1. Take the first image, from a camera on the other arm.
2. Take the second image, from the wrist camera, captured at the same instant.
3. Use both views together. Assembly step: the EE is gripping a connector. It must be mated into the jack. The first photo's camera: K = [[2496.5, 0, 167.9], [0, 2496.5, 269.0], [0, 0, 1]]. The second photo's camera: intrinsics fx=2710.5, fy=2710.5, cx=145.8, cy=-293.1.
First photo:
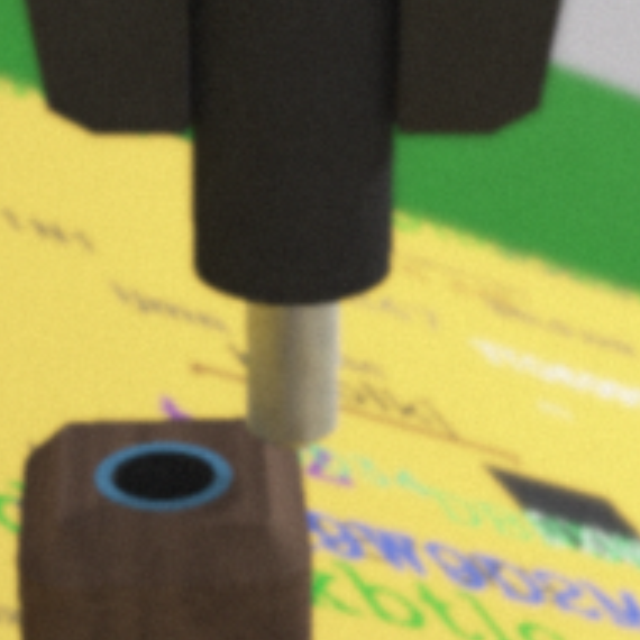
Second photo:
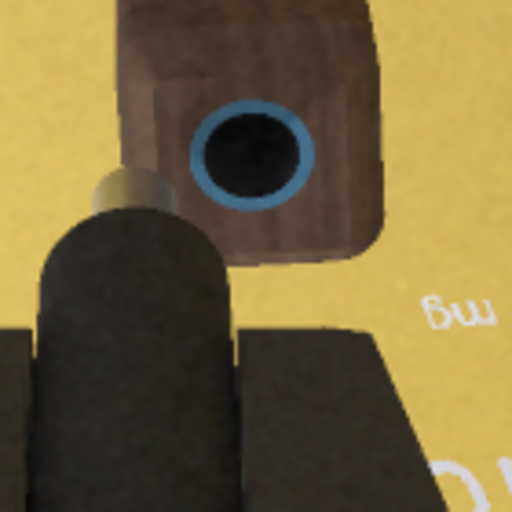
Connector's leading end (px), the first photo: (292, 433)
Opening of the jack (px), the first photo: (163, 476)
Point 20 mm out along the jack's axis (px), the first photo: (155, 160)
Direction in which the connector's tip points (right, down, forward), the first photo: [0.02, 0.91, 0.41]
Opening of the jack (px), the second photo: (251, 155)
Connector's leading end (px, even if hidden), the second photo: (134, 197)
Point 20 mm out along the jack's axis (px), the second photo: (265, 327)
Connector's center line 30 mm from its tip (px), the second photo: (134, 482)
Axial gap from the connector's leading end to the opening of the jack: 2 mm
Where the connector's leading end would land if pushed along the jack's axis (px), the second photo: (134, 183)
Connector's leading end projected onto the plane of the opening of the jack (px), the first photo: (292, 460)
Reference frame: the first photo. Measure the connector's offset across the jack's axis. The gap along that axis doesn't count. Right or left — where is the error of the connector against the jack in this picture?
Right
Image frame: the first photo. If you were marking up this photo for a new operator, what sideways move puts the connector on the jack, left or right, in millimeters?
Left, 8 mm
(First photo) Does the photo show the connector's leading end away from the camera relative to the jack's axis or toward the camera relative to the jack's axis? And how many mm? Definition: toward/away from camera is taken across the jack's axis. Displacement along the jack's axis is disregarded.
Away, 2 mm
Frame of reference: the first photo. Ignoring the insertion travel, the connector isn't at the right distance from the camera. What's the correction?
Bring it closer to the camera.
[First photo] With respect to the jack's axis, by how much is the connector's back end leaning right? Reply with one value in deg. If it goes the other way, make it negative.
0.0
